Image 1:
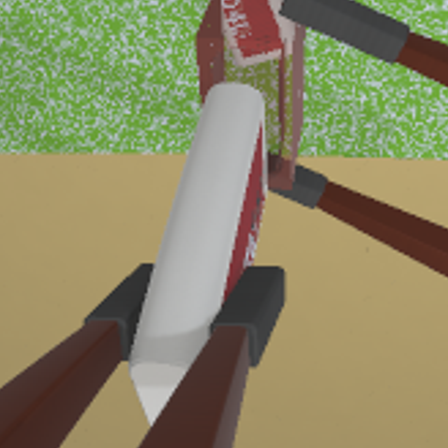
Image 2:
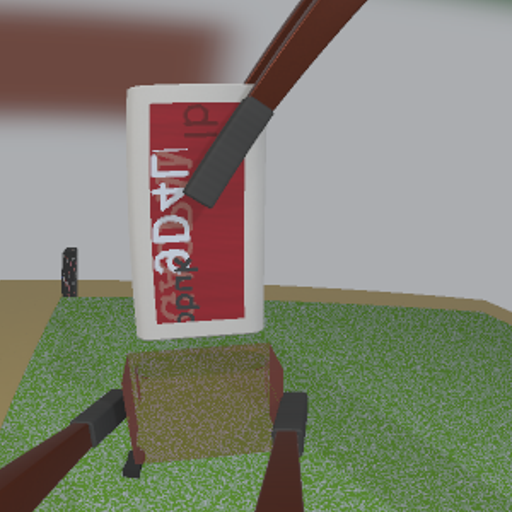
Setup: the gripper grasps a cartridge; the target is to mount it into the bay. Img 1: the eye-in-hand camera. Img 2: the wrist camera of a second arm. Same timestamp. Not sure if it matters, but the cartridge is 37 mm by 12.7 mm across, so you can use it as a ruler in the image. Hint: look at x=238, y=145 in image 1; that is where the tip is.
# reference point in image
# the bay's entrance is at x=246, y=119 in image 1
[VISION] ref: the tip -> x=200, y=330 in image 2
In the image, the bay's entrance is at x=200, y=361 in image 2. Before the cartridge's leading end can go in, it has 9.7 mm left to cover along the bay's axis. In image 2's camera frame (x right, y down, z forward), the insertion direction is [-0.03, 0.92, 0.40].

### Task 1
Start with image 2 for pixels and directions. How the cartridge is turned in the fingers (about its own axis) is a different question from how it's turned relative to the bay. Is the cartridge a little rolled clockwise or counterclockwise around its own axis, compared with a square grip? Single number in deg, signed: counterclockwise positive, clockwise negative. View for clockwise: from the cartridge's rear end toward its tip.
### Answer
-5.8

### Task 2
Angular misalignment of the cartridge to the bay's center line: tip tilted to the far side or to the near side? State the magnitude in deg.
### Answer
0.0 degrees

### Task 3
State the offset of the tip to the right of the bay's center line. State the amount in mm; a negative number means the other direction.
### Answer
0

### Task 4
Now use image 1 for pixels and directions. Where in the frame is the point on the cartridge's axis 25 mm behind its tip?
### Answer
x=218, y=227

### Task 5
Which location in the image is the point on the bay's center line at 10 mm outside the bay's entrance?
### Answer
x=239, y=148

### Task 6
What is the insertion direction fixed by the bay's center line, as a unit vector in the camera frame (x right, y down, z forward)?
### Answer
[0.03, -0.75, 0.66]

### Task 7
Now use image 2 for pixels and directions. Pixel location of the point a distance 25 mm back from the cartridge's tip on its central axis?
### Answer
x=197, y=245

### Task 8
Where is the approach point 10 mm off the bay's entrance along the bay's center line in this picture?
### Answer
x=198, y=329

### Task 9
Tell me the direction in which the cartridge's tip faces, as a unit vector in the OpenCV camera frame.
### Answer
[-0.03, 0.92, 0.40]

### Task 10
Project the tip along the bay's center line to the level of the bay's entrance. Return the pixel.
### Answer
x=202, y=360

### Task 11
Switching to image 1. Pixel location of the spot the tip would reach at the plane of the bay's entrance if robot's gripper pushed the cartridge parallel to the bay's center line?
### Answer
x=245, y=118
